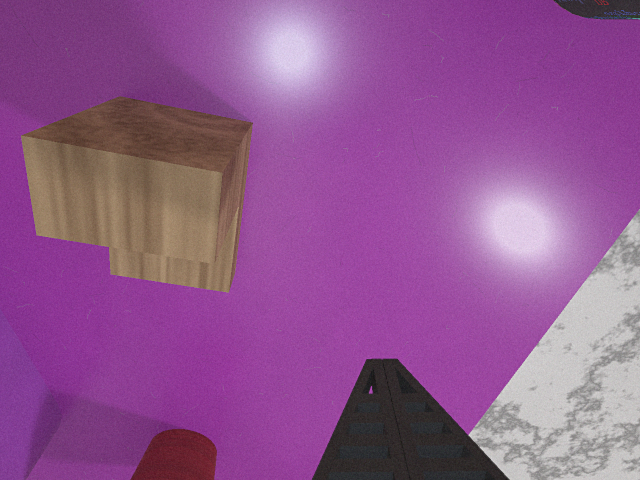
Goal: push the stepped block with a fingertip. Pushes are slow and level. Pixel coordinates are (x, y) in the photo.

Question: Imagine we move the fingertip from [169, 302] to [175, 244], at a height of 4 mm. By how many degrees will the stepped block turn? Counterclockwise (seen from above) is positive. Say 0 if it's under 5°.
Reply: 0
